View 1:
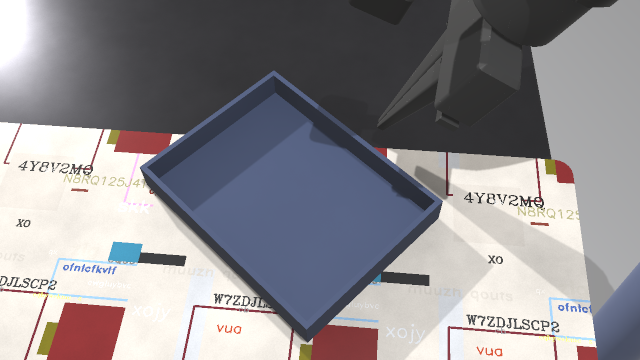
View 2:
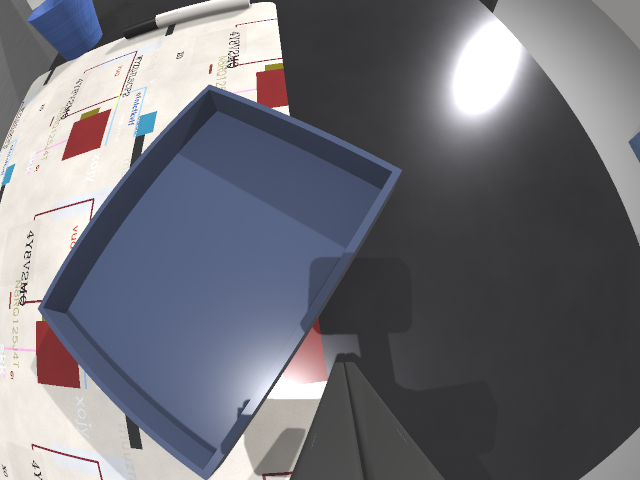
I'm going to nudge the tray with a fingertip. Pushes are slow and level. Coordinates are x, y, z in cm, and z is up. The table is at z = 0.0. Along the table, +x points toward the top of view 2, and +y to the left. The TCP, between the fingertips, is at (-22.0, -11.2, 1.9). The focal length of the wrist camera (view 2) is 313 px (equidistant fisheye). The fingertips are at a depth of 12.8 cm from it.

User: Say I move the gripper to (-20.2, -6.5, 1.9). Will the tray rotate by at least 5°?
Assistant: Yes

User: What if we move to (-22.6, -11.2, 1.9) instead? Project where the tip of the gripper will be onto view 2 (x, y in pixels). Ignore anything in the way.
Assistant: (343, 378)

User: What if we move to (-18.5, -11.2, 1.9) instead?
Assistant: (342, 287)

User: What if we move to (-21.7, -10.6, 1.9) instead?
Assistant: (329, 359)
